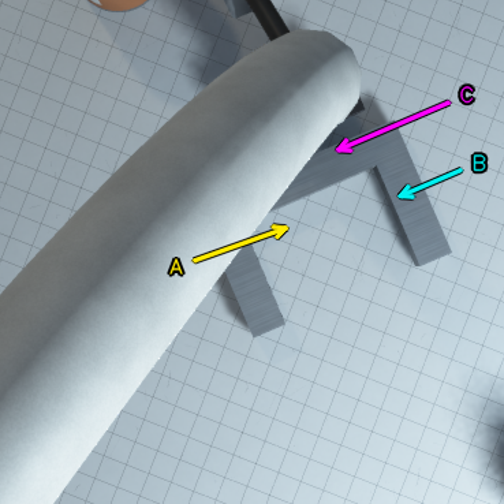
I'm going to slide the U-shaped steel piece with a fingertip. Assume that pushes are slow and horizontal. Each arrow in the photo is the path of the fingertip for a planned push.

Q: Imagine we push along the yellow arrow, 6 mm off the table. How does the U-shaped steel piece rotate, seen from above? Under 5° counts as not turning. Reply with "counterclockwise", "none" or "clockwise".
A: none
